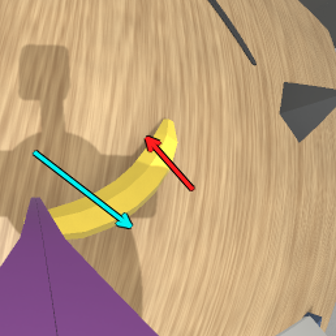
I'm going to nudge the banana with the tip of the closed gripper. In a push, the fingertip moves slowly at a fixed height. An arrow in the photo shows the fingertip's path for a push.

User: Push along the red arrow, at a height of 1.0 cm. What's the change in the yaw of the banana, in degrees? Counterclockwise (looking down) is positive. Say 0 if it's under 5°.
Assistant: 23
